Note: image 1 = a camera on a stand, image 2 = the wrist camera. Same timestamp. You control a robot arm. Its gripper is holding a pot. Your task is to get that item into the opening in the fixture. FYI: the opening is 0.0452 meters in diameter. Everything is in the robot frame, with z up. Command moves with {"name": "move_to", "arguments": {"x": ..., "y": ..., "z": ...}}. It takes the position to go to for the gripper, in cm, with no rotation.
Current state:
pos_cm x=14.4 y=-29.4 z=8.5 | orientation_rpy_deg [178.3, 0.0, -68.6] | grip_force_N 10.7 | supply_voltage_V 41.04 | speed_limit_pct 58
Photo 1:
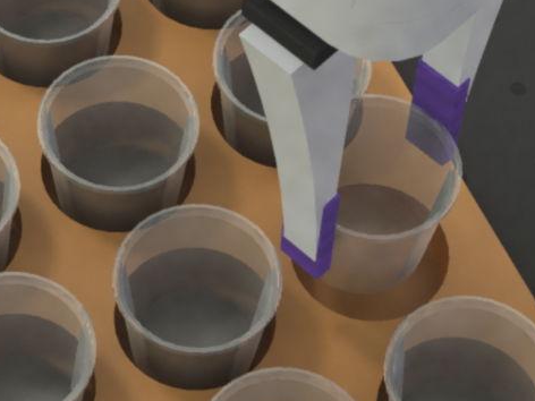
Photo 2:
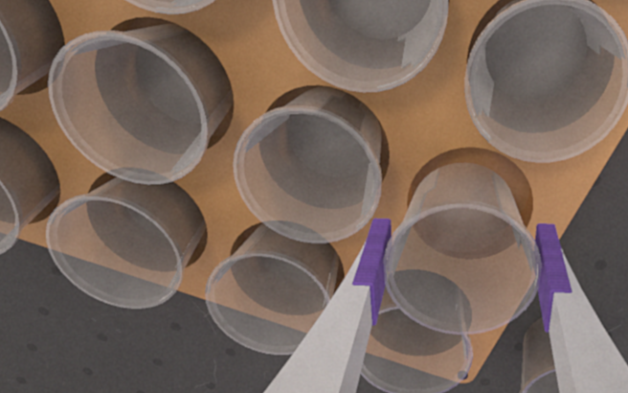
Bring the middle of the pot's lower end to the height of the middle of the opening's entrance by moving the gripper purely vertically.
{"name": "move_to", "arguments": {"x": 14.4, "y": -29.4, "z": 7.8}}
